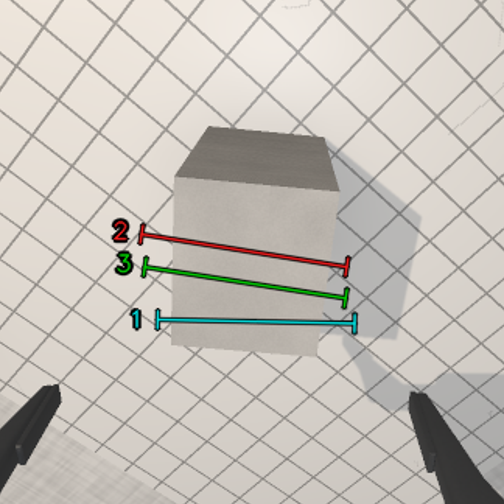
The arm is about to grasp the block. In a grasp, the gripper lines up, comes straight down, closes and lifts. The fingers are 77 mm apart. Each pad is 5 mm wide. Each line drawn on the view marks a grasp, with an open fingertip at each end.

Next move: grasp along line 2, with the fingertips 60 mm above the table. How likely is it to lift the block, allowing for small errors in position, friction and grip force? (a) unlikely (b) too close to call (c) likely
c
